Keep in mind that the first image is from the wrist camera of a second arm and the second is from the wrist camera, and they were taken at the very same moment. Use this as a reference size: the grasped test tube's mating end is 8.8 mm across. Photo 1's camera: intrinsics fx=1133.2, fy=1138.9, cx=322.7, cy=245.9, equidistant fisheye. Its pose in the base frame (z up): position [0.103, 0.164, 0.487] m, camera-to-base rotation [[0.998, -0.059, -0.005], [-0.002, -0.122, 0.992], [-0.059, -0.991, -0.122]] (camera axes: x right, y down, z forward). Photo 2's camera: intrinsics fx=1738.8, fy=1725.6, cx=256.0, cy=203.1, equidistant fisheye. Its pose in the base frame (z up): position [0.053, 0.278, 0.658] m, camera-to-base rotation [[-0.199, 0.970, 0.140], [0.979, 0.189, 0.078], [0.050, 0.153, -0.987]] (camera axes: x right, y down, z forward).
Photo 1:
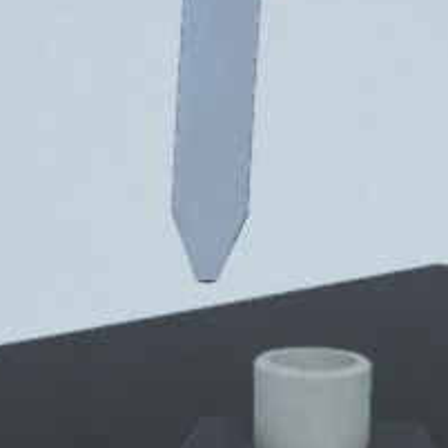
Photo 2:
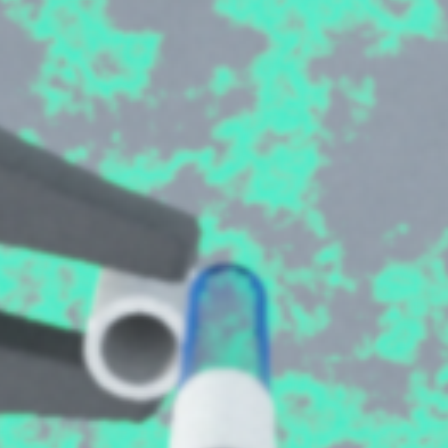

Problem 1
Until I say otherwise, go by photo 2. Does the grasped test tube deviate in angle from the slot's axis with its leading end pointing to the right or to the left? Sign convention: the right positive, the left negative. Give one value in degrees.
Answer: 1
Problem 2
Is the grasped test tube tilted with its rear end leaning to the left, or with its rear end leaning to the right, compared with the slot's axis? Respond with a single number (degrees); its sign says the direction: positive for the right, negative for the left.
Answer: -1
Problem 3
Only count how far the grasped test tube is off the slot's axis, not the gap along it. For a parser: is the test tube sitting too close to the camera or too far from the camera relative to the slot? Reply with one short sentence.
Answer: It is too close to the camera.
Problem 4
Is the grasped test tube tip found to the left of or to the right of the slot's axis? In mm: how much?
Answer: 10 mm right
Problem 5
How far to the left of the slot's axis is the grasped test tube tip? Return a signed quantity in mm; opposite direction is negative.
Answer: -10
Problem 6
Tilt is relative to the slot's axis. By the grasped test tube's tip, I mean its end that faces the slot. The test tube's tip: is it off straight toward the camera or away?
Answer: Toward, by 2°.
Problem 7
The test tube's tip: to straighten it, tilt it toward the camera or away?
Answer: Away, by 2°.
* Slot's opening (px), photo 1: [313, 359]
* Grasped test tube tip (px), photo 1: [206, 281]
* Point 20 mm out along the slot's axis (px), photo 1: [318, 173]
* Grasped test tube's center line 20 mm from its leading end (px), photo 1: [215, 105]
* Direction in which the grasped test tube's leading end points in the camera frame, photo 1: [-0.06, 0.99, 0.14]
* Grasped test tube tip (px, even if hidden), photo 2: [228, 278]
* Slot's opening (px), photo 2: [139, 349]
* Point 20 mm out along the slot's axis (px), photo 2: [132, 408]
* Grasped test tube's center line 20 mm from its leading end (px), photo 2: [226, 339]
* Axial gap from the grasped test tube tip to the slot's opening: 7 mm
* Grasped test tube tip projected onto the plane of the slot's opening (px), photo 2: [227, 261]
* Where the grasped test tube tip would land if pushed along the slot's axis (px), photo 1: [205, 340]
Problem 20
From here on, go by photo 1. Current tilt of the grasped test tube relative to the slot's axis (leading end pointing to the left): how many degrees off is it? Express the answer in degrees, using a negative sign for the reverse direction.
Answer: 2
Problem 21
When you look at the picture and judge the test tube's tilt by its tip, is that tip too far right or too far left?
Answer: The tip is too far left.
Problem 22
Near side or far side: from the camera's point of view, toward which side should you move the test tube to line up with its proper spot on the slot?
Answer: Near side
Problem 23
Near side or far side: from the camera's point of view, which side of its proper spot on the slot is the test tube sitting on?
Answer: Far side
